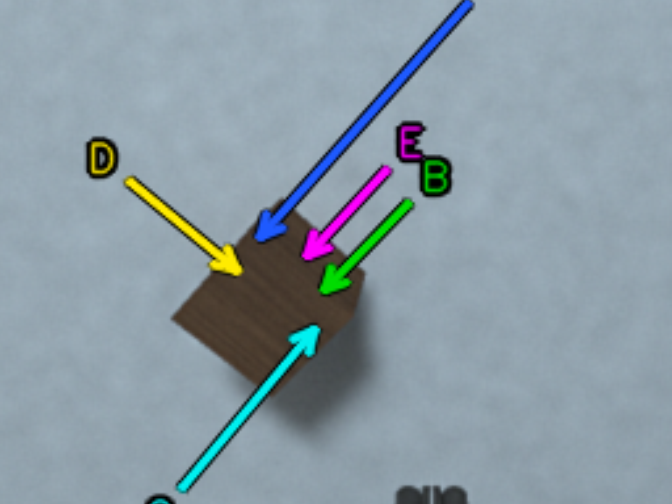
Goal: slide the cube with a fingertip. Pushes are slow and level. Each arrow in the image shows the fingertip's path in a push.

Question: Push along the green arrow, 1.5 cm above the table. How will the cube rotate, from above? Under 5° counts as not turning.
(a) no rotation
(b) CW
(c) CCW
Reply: b
